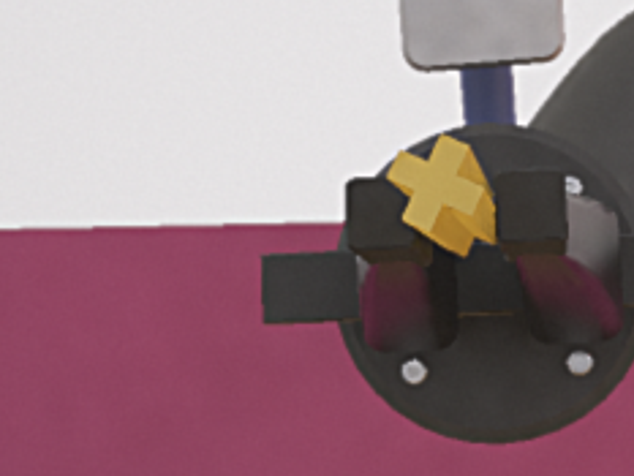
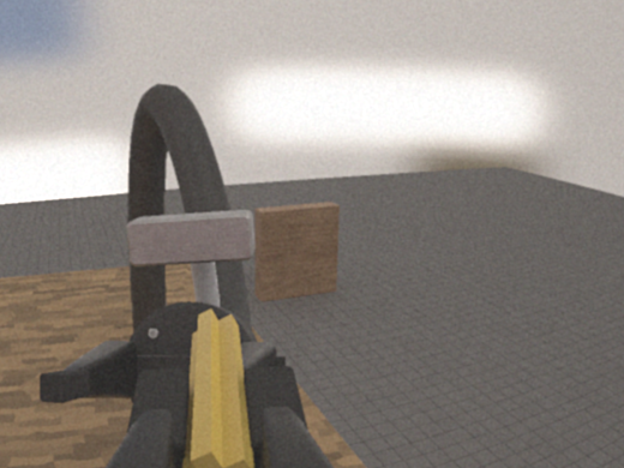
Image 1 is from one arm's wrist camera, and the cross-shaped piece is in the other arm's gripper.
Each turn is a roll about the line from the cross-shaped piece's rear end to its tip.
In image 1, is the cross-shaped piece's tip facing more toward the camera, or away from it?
Toward
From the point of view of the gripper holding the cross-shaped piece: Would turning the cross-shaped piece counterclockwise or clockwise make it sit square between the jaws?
Clockwise
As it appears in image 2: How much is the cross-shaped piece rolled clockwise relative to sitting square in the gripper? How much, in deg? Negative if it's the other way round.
-27
